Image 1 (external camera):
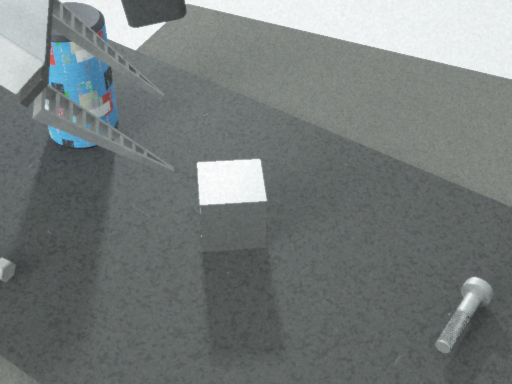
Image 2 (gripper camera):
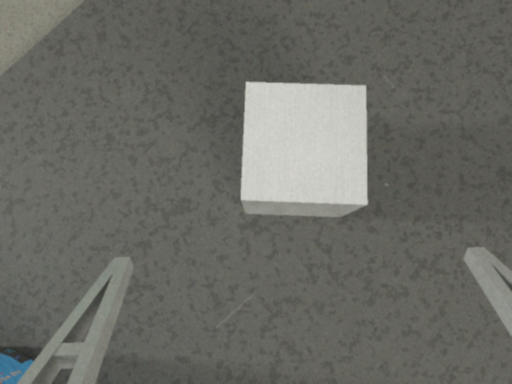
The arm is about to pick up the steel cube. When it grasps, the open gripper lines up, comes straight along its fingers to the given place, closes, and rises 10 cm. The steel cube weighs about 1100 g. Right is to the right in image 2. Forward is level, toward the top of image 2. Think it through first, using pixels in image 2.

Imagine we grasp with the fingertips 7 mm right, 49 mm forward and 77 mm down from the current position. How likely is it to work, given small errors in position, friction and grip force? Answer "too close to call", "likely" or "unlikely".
Open fingertips: [204, 159] and [386, 154]
Their height above the table: 23 mm
Way in: clear.
The fingers overlap it by 41 mm from their tips.
Width at the pads: 53 mm
Once gripped, the pads press on it head-on.
Weight: about 1100 g
Center of mass: [298, 157]
The pads can hold that.
Answer: likely
